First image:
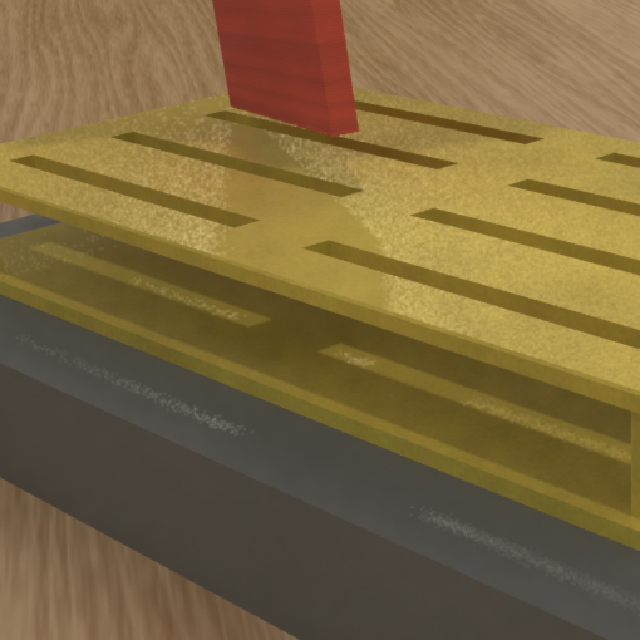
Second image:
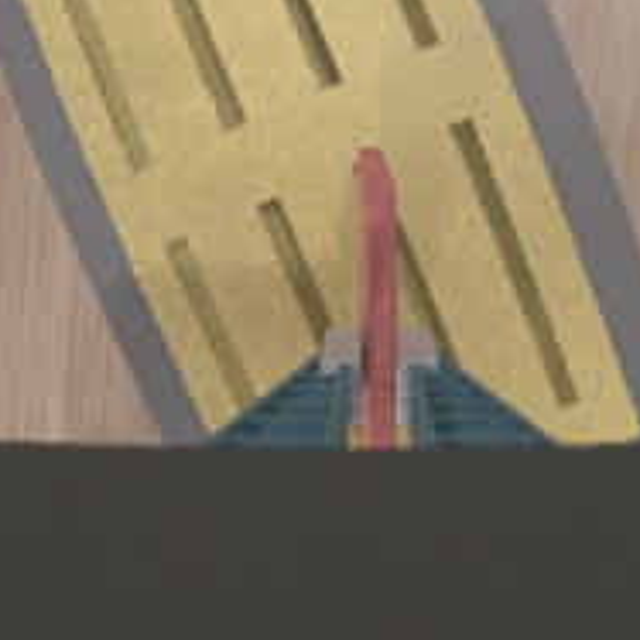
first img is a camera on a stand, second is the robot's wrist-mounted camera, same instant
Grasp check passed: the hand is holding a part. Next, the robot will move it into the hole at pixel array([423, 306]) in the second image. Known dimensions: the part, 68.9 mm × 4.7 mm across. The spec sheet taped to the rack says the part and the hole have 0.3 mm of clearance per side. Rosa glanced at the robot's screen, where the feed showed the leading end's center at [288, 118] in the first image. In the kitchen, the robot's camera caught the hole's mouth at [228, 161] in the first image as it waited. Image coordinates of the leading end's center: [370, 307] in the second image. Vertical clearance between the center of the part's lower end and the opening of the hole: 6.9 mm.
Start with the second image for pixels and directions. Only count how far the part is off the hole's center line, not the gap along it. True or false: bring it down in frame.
True
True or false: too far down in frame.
False
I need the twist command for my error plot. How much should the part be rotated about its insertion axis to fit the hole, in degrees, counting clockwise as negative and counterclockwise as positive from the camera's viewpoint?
22°
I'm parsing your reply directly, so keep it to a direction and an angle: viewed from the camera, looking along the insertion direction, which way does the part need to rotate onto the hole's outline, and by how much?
counterclockwise 22°
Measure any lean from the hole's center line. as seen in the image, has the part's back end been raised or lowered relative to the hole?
it's been lowered.
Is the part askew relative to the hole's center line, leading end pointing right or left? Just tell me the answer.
left
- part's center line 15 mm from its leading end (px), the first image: [275, 34]
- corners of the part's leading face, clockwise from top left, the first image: [230, 107], [253, 103], [359, 131], [332, 136]
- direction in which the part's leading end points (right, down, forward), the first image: [0.13, 0.93, 0.34]
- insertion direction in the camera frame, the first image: [0.04, 0.90, 0.43]
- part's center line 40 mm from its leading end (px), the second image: [380, 380]
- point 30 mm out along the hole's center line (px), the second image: [431, 337]
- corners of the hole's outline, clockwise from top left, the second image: [351, 165], [374, 155], [490, 439], [468, 447]
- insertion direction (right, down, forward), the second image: [-0.02, -0.17, 0.98]
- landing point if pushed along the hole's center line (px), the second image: [370, 301]
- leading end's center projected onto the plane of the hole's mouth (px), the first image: [291, 155]
